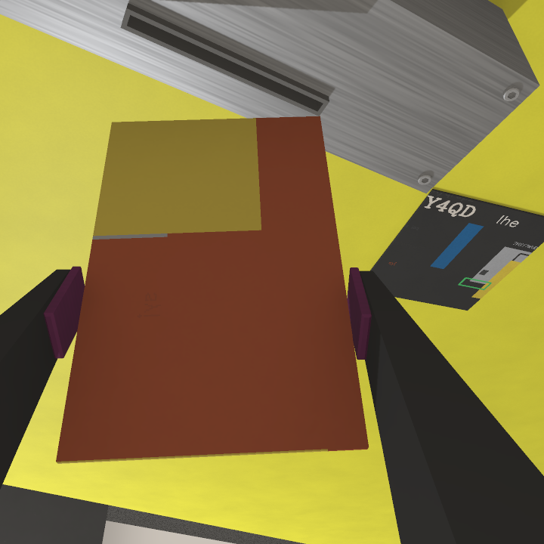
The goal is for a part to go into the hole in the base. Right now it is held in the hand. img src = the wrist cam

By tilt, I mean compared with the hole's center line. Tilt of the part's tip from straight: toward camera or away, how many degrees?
Toward, 3°

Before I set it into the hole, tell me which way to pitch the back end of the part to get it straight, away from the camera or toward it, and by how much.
Toward the camera by 3°

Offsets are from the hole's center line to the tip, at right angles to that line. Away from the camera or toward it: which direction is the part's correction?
Toward the camera.

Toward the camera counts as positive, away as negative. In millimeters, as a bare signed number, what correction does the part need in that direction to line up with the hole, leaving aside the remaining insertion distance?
5.9

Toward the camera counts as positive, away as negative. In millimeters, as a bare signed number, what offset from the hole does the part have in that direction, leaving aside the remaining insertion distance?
-5.9

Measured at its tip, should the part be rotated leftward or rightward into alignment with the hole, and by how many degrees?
Rightward, 3°

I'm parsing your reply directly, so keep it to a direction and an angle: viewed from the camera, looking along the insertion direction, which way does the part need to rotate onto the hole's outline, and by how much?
clockwise 27°

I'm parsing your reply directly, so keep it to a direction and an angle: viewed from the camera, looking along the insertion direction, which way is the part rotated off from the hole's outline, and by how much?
counterclockwise 27°

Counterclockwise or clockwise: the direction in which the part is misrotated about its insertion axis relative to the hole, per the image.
counterclockwise

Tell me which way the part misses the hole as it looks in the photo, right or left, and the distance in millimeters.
Left, 2.6 millimeters

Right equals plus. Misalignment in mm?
-2.6 mm

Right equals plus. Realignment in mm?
2.6 mm
